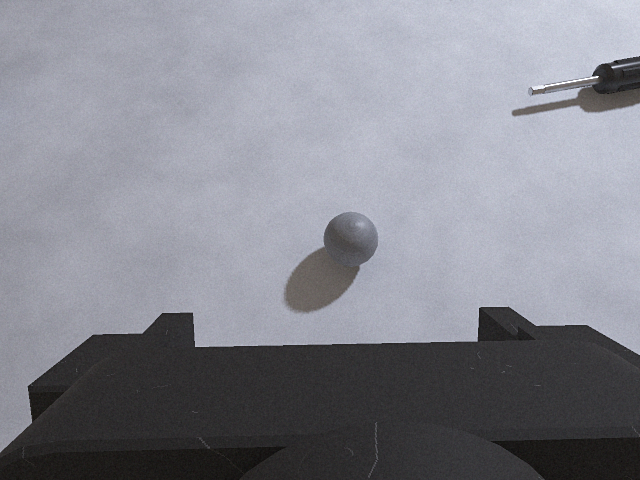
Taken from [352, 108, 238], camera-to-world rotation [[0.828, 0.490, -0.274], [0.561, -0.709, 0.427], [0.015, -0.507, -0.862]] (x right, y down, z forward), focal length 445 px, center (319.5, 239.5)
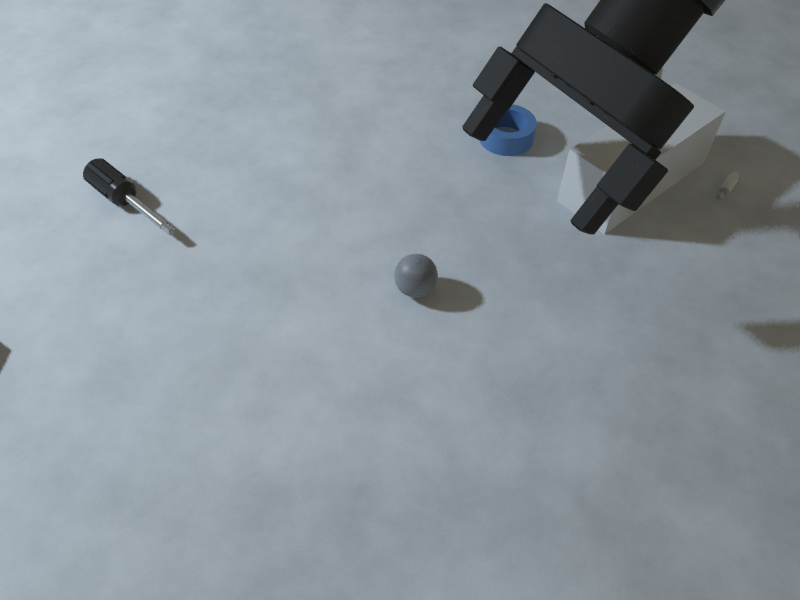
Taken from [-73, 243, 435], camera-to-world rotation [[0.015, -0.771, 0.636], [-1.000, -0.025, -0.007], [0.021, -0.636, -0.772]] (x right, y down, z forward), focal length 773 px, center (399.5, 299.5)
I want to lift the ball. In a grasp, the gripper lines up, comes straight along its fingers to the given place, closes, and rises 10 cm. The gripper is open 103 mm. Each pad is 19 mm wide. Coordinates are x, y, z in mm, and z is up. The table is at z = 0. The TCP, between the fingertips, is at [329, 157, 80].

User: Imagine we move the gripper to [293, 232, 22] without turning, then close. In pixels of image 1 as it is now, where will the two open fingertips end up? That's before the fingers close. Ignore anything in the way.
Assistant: [261, 228] and [440, 225]

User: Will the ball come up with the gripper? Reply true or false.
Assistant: true

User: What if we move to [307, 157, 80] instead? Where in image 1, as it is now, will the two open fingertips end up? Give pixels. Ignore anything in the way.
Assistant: [152, 301] and [422, 296]

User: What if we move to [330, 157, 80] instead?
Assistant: [198, 335] and [478, 330]
